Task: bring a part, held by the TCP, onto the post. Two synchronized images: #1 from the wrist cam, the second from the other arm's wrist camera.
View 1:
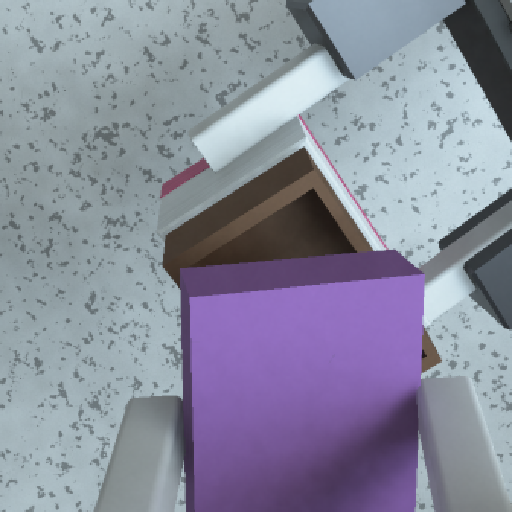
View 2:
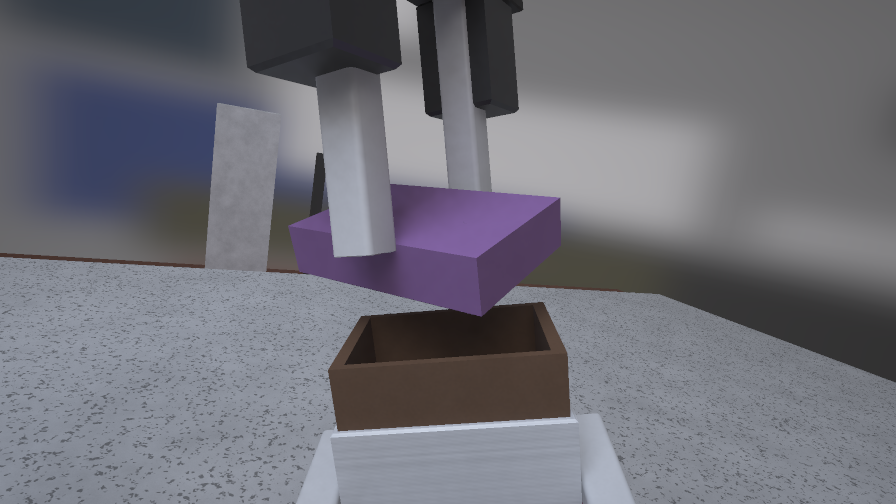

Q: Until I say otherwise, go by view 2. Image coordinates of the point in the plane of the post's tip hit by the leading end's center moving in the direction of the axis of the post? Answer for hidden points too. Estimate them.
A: (435, 320)
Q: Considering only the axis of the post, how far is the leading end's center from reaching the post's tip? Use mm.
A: 16.7 mm
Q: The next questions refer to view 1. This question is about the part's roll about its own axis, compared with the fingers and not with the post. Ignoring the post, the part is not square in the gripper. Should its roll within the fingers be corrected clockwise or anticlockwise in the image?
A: Anticlockwise
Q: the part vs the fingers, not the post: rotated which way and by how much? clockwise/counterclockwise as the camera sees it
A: clockwise, 5.6°
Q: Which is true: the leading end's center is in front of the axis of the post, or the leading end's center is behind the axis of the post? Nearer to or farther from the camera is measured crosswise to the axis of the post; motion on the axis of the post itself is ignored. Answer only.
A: behind
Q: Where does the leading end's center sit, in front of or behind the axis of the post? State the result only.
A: behind
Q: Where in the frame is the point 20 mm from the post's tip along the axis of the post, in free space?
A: (322, 373)
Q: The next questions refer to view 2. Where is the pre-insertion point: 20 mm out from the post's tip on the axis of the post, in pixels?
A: (440, 253)
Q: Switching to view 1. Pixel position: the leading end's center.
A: (290, 402)
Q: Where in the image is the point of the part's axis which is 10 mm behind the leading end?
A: (305, 433)
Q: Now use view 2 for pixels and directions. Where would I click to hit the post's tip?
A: (448, 331)
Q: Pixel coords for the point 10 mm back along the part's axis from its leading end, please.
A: (423, 223)
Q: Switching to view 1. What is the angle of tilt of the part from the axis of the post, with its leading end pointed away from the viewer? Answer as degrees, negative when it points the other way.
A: 3.6
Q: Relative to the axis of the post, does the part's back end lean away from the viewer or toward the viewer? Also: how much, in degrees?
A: 3.6° toward
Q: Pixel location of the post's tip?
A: (308, 315)
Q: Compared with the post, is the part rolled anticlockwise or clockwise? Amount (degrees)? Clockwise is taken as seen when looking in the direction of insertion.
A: 33.6° clockwise
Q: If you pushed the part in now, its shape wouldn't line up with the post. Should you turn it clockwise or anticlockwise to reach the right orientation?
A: Turn it anticlockwise.
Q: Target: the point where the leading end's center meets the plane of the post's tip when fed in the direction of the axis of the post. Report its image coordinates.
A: (281, 352)
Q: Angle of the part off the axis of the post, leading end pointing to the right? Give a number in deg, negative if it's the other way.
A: -9.8
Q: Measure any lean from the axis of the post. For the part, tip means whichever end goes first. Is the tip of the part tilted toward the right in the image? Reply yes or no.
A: no
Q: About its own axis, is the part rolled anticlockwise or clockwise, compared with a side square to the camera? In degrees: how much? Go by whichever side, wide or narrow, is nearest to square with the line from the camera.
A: 24.3° clockwise
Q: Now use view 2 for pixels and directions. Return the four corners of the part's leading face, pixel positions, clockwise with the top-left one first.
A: (299, 272), (395, 223), (561, 246), (481, 317)
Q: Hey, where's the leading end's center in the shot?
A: (428, 259)
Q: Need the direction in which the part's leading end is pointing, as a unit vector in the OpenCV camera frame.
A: [0.11, 0.91, 0.39]
